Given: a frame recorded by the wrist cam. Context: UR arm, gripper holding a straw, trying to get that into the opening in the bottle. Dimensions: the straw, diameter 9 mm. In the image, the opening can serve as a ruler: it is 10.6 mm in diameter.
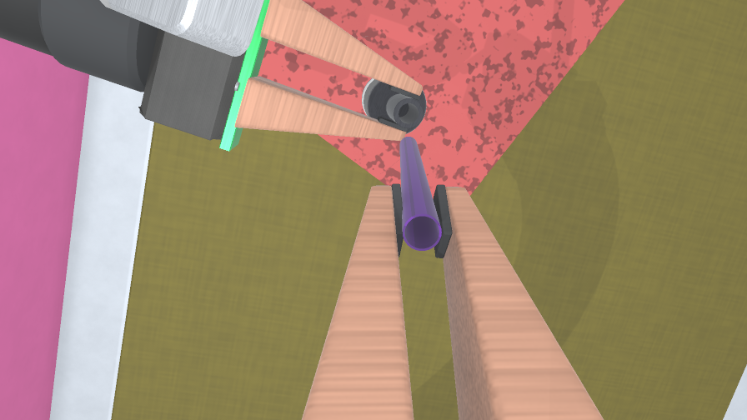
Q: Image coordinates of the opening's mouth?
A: [408, 113]
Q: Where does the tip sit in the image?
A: [408, 145]
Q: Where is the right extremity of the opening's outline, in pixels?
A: [418, 113]
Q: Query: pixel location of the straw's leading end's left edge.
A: [399, 145]
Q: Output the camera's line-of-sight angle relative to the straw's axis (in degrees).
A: 8
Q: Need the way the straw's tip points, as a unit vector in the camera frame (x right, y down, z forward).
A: [0.04, -0.27, 0.96]
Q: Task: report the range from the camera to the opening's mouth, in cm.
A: 25.8 cm
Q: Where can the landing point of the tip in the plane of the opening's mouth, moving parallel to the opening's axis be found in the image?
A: [405, 142]
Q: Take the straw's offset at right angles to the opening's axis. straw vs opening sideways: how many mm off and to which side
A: 1.1 mm, left
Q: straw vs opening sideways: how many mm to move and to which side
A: 1.1 mm, right
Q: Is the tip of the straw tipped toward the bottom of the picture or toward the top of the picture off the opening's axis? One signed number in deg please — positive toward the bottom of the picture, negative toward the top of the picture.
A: 2
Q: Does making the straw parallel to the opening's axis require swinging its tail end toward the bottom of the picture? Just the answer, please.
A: Yes
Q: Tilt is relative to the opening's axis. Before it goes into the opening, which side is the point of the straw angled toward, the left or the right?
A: It's angled toward the right.
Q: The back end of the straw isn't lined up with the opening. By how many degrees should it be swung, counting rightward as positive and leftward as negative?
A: +8°
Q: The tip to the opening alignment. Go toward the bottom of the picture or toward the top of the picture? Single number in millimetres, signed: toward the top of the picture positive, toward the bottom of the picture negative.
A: 15.3
